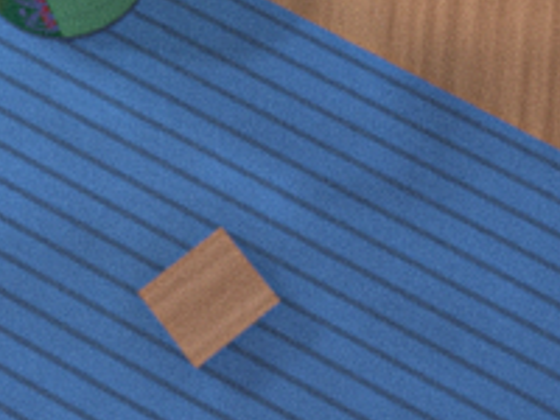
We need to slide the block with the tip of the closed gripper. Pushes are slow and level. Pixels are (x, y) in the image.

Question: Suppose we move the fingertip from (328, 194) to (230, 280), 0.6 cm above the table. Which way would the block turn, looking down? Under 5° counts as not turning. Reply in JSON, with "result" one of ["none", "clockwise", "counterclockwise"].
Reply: {"result": "none"}
